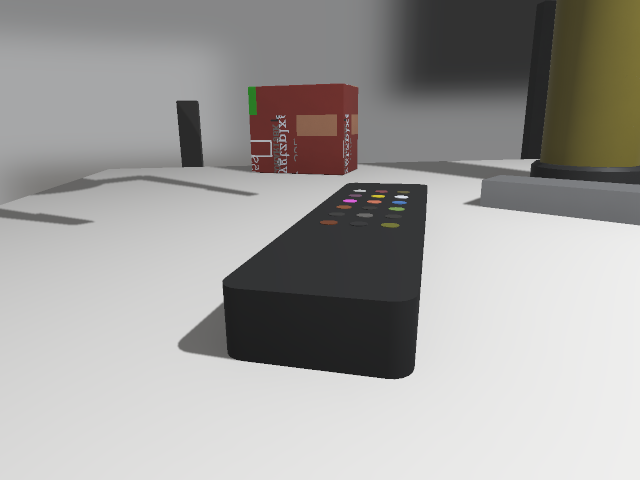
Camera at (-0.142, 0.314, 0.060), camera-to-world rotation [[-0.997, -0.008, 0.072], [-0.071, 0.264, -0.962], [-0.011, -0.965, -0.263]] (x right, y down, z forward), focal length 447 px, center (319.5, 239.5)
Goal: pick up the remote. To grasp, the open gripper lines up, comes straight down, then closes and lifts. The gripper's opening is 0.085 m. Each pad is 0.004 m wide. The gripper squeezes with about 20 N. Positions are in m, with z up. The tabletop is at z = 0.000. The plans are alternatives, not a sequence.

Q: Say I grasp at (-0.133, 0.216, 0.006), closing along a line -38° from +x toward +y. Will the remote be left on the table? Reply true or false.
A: true

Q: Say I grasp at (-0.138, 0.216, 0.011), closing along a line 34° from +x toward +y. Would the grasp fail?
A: Yes.

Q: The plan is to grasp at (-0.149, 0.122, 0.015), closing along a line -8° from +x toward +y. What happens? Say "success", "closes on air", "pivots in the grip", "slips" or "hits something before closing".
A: success

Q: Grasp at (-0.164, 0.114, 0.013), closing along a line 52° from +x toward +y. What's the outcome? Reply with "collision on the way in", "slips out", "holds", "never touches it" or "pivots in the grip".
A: collision on the way in

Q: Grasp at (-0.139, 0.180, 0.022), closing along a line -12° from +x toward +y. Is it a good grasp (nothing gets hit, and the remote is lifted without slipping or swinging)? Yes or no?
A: No

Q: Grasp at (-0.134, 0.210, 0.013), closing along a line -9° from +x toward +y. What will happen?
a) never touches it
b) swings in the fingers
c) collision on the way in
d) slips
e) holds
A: e

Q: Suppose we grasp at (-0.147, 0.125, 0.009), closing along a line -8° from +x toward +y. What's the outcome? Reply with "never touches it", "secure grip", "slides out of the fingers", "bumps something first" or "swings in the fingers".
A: secure grip

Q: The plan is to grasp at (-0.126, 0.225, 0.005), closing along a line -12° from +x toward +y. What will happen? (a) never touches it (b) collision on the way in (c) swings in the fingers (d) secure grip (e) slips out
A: a

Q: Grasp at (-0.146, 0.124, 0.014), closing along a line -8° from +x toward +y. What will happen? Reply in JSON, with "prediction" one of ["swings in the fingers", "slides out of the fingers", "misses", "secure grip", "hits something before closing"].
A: {"prediction": "secure grip"}

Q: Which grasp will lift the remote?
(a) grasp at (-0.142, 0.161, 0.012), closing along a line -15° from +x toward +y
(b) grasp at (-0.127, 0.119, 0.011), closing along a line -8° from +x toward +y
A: (a)
